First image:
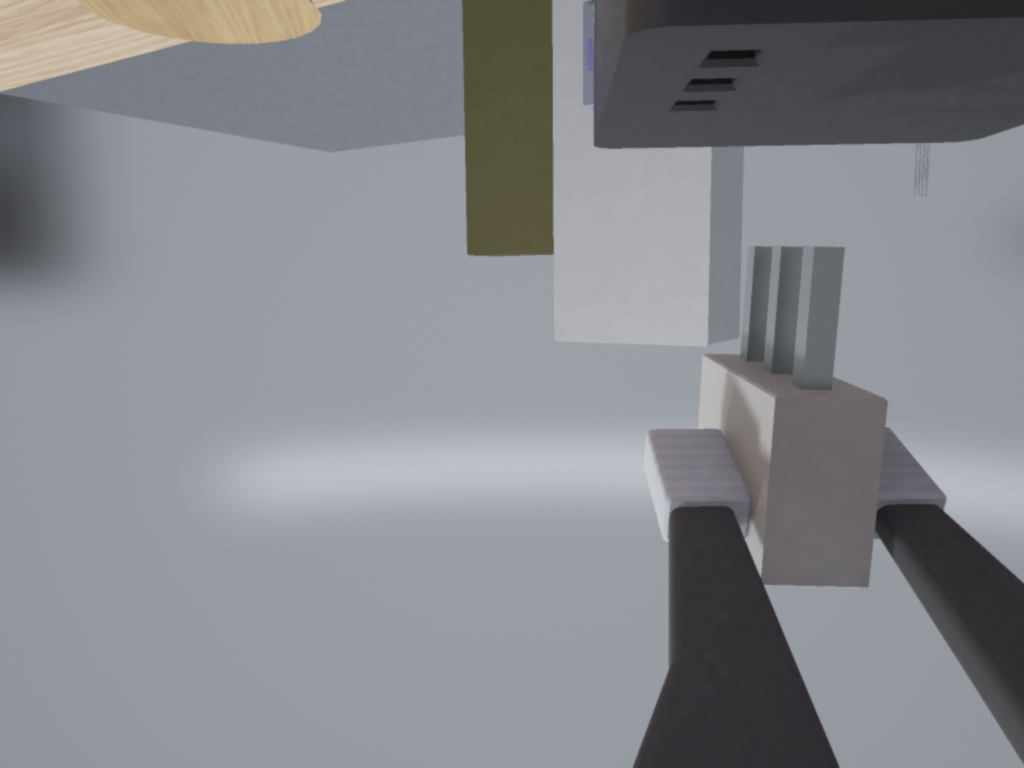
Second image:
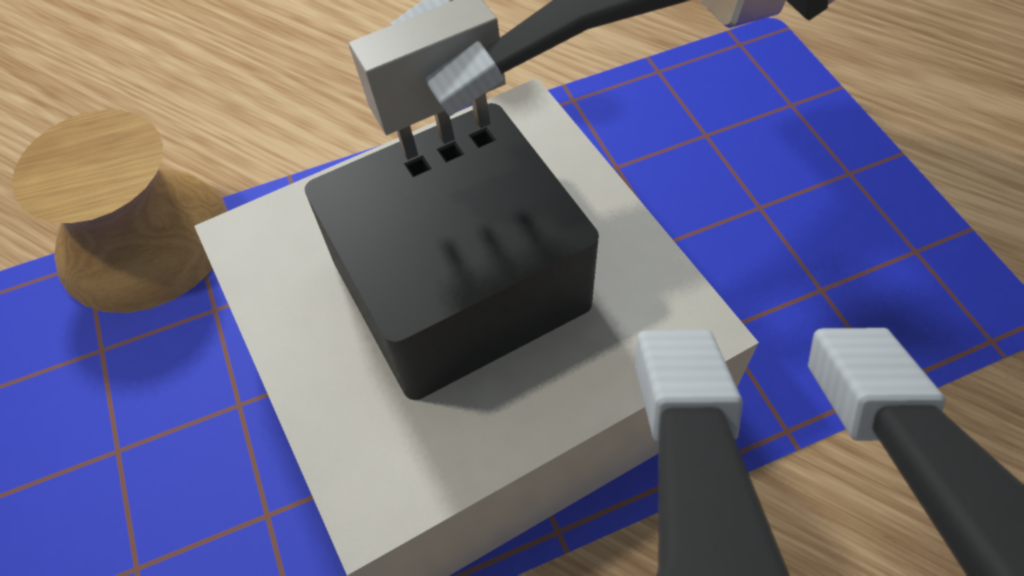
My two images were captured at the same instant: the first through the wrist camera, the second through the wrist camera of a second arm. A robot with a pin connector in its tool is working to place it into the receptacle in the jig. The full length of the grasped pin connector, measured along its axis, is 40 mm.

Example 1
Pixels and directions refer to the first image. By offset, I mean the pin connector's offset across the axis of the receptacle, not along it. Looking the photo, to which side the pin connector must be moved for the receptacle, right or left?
Left

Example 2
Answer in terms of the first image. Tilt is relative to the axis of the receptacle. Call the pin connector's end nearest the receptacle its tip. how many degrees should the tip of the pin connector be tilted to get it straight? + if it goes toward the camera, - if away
-2°

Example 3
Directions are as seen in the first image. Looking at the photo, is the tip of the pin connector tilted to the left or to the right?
To the right.

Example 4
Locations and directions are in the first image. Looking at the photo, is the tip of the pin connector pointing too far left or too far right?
It's pointing too far right.

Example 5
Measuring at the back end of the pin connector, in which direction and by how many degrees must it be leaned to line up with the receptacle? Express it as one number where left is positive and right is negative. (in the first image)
-3°

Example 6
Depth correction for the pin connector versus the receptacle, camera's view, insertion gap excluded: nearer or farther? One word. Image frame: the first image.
nearer

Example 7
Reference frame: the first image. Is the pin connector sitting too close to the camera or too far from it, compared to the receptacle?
Too far
